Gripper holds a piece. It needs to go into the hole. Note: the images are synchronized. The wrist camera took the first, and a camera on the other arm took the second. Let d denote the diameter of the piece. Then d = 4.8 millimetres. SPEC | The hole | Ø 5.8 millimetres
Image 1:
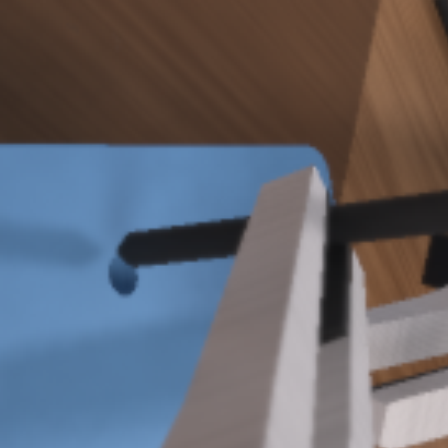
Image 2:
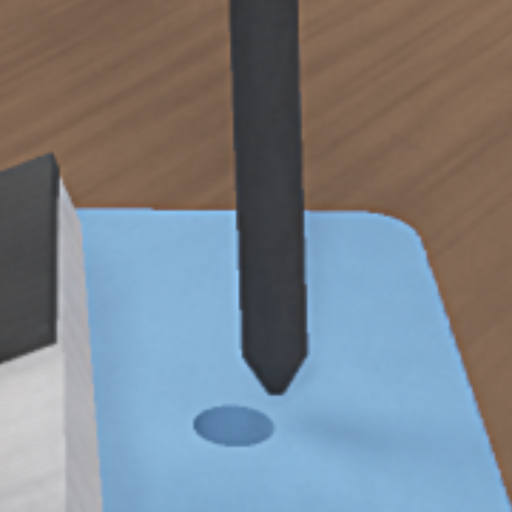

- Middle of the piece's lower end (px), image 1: (120, 251)
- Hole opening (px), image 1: (123, 274)
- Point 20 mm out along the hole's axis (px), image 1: (243, 251)
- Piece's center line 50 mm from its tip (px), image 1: (418, 215)
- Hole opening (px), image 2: (233, 425)
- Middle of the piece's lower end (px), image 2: (276, 392)
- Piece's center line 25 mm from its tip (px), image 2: (264, 51)
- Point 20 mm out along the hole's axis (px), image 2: (246, 168)
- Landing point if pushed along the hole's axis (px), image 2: (274, 413)
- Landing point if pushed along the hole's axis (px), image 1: (110, 253)
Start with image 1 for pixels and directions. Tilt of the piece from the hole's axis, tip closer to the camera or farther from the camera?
Farther
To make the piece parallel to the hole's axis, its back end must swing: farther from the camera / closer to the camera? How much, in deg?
Farther, 9°
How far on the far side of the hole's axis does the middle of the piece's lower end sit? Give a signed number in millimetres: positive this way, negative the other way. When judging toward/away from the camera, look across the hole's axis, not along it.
-1.6
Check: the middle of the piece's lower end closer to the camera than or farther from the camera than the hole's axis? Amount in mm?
Closer, 1.6 mm
